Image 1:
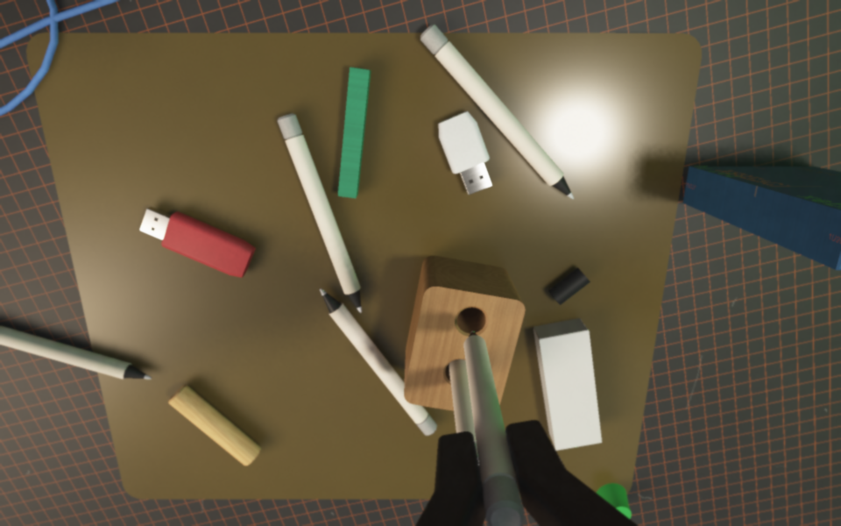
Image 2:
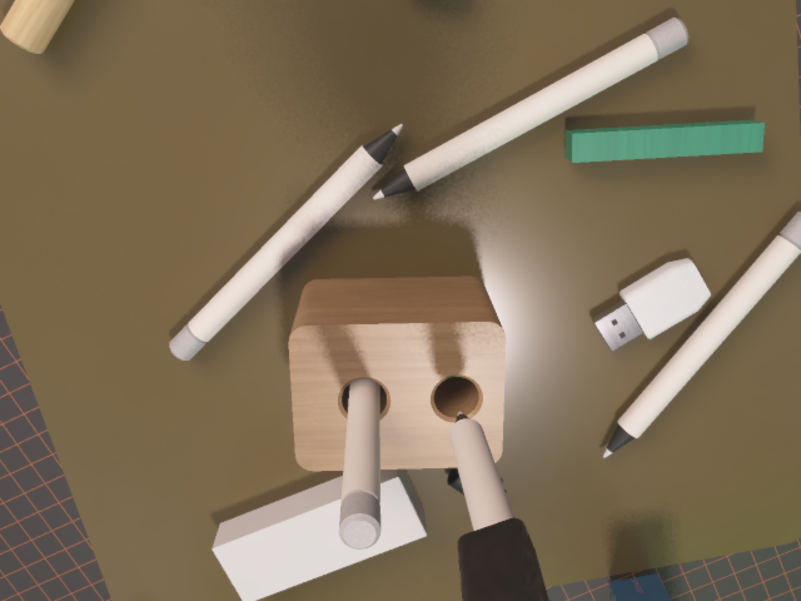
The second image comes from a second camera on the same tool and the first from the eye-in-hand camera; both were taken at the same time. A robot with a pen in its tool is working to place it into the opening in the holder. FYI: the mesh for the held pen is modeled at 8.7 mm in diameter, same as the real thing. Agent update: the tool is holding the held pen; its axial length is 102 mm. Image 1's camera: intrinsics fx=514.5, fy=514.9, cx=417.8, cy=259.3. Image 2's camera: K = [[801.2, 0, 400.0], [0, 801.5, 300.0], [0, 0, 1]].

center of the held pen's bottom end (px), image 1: [472, 331]
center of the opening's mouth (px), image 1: [471, 321]
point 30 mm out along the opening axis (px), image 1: [479, 355]
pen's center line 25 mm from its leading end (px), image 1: [477, 359]
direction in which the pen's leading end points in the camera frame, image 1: [0.03, -0.28, 0.96]
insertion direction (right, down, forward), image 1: [0.00, -0.32, 0.95]
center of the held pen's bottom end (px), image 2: [459, 413]
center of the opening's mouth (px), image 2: [456, 399]
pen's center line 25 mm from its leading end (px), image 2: [473, 456]
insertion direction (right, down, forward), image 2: [-0.03, -0.32, 0.95]
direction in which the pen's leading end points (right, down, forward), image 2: [-0.06, -0.28, 0.96]
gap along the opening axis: 10.0 mm
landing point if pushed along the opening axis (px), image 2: [456, 397]
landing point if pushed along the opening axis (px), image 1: [470, 321]
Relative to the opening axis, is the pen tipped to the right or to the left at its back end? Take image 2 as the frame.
right
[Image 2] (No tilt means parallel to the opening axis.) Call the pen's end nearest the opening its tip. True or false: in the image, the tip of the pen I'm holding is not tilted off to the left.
False
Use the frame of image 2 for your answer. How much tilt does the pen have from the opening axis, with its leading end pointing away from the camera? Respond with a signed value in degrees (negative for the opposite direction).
2
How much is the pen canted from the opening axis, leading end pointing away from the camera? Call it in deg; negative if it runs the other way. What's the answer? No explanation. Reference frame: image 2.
2
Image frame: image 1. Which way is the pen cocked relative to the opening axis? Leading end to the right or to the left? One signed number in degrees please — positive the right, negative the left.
1
